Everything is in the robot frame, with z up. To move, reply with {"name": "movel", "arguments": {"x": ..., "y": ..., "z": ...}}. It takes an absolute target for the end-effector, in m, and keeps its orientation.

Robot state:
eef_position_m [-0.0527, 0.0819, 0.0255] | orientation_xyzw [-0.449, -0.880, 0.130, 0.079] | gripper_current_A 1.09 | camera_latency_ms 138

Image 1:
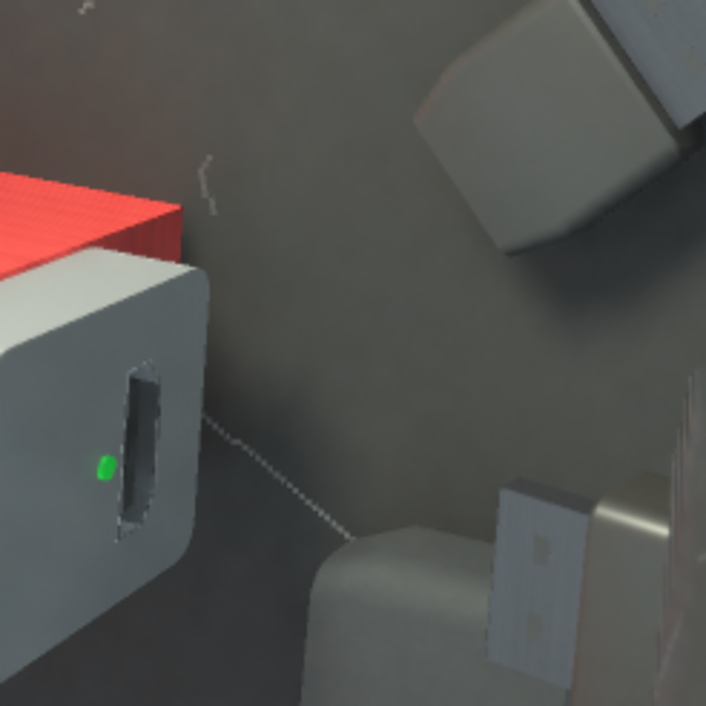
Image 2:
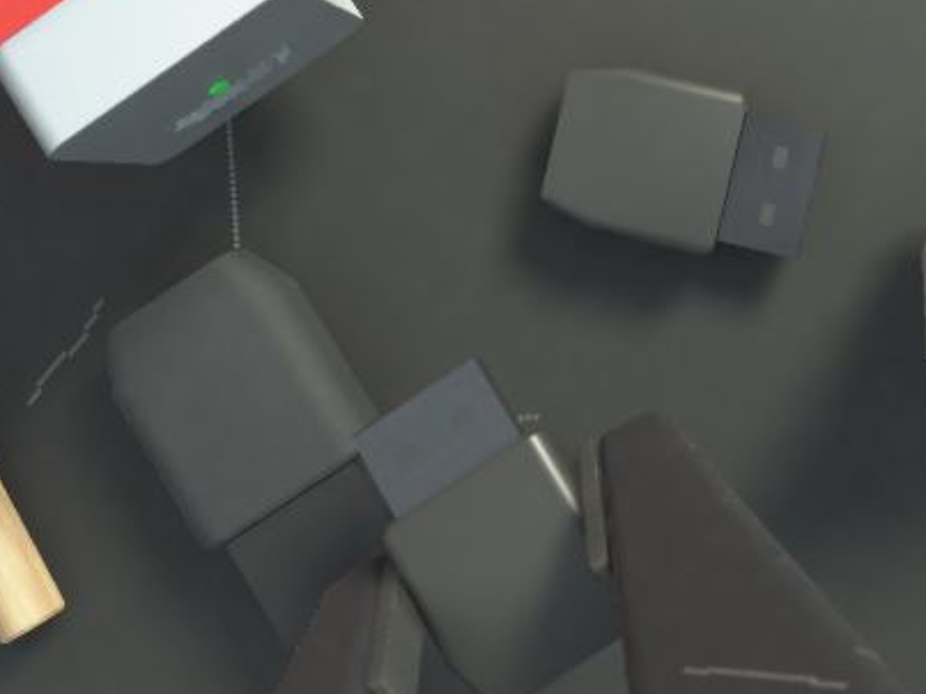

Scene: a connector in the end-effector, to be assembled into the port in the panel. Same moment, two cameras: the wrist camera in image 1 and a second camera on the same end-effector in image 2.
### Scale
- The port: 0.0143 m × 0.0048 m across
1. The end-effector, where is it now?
[-0.0527, 0.0819, 0.0255]
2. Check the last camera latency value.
138 ms
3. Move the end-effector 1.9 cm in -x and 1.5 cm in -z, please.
{"name": "movel", "arguments": {"x": -0.0717, "y": 0.0819, "z": 0.0105}}
